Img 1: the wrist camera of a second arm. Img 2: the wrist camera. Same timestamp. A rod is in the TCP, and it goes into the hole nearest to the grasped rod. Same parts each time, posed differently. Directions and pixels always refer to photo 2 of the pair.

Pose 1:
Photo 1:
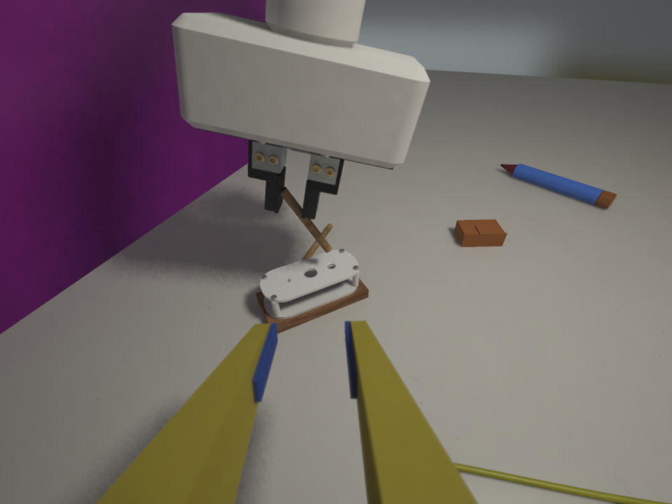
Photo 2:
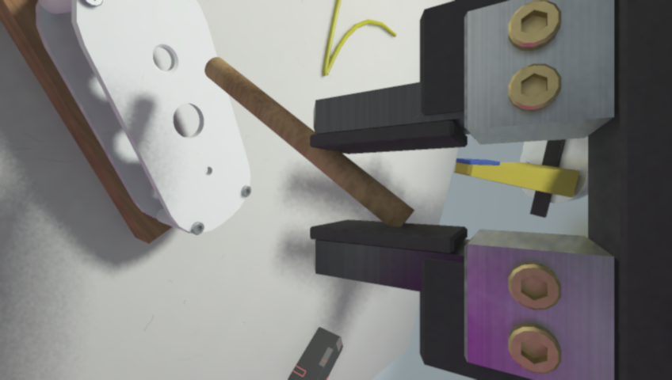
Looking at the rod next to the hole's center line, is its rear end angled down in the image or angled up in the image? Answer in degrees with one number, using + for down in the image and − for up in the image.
27.8

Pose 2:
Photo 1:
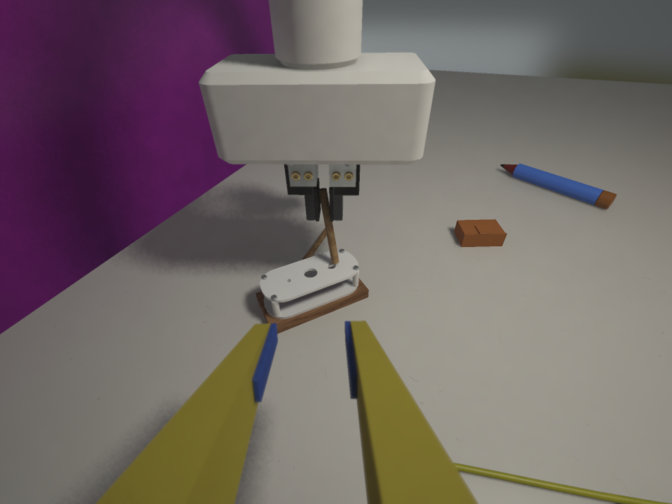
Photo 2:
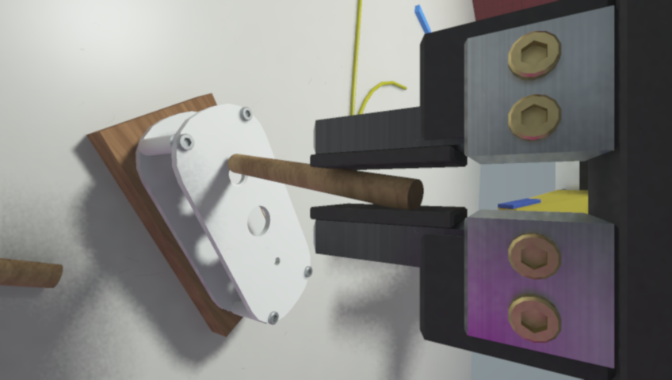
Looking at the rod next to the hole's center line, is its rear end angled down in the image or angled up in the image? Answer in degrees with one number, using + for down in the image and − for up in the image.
7.4
